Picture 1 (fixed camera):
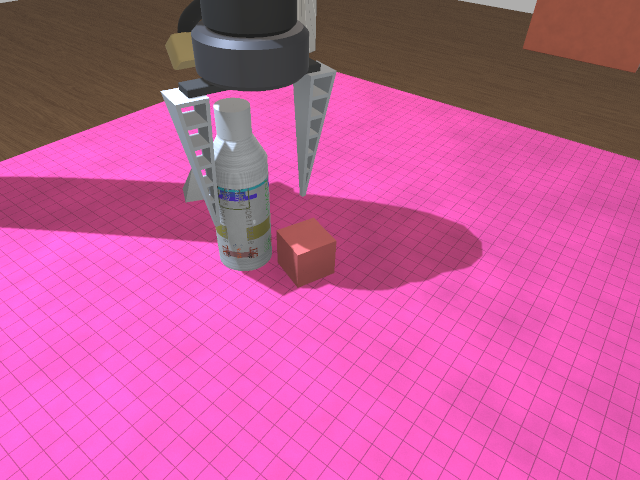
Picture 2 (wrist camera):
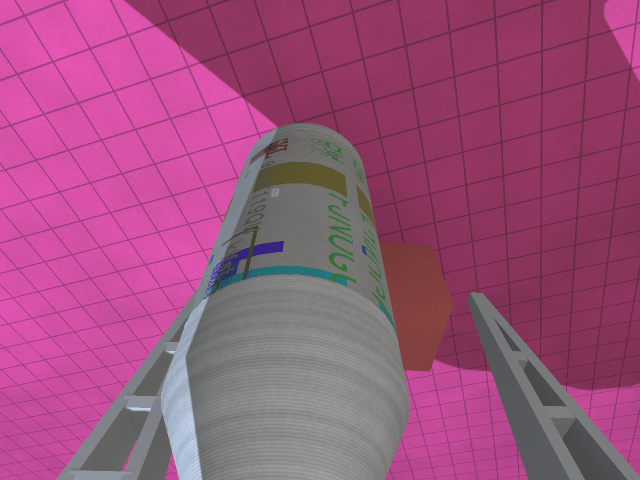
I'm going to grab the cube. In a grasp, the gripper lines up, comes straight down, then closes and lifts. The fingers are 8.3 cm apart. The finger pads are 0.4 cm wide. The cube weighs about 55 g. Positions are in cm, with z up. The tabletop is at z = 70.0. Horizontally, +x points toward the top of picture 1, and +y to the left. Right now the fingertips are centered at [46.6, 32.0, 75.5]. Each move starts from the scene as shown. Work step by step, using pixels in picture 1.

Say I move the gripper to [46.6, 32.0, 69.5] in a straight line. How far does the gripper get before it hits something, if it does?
Path of the gripper's tip: [261, 209] to [265, 258]
Height above the table: 5.5 cm to -0.5 cm
After 2.1 cm, the body of the gripper hits the bottle at [226, 112].
Answer: About 2.1 cm

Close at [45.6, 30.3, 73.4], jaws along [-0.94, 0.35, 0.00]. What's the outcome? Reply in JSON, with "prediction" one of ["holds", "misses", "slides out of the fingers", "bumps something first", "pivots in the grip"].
Open fingertips: [260, 262] and [298, 209]
Their height above the table: 3.4 cm
Way in: clear.
The fingers overlap it by 0.5 cm from their tips.
They meet a corner or a slope.
That's too steep for friction to hold.
Answer: {"prediction": "slides out of the fingers"}
